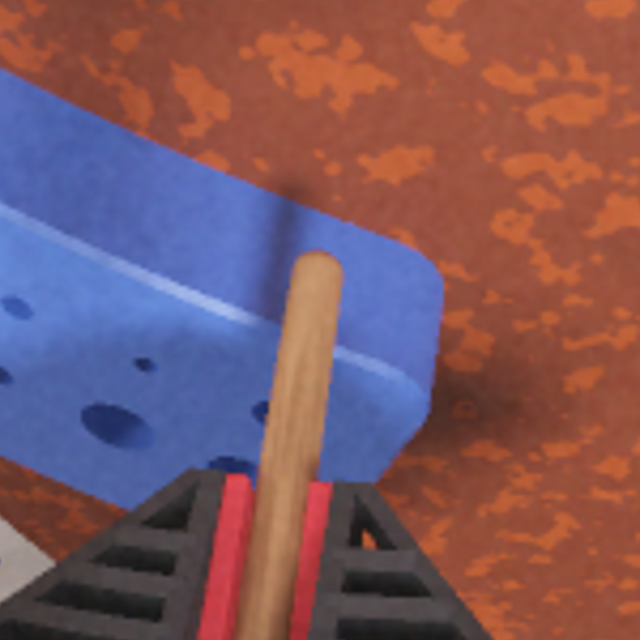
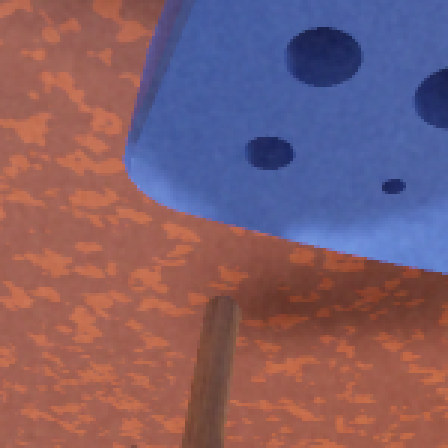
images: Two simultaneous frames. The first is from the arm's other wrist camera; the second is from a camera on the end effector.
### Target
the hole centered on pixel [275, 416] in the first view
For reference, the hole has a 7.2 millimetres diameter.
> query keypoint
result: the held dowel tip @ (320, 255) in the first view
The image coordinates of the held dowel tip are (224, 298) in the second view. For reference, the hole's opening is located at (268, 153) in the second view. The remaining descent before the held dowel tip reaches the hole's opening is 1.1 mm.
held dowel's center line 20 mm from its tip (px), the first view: (300, 390)
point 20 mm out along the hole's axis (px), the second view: (264, 268)
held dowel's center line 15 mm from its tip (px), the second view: (214, 368)
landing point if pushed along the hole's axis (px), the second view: (225, 293)
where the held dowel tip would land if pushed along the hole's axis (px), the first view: (322, 249)
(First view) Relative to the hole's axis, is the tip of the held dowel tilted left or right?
left
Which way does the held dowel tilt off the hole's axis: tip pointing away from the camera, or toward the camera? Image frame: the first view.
toward
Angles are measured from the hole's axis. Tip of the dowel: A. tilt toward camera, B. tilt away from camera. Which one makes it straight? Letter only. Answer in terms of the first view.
B
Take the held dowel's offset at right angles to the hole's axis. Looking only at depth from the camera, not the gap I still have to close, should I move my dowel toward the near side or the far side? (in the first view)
Toward the far side.
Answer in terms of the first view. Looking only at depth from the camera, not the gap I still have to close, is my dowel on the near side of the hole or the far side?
It's on the near side.
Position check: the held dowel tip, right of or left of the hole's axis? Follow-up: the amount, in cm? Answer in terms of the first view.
0.04 cm right
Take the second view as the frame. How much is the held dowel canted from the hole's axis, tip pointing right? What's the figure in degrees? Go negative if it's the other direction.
4
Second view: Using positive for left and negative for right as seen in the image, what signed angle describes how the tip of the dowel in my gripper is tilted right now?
-4°
